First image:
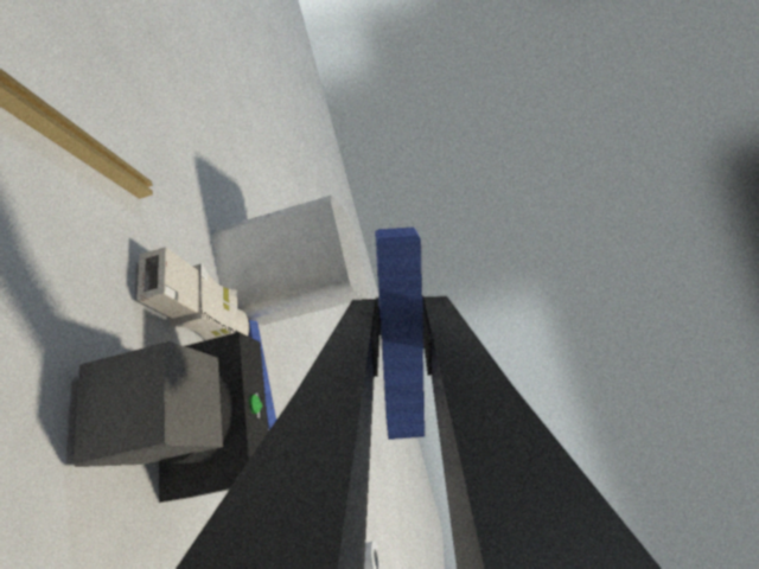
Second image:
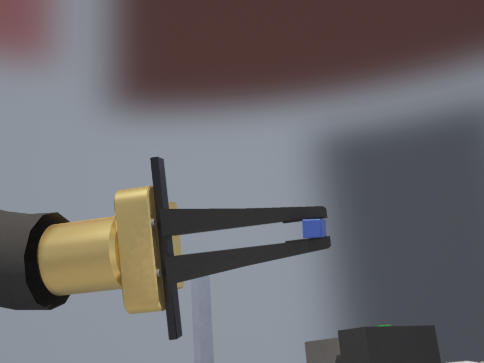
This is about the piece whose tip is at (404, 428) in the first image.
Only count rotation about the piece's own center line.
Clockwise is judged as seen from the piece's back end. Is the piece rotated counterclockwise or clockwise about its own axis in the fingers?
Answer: Counterclockwise
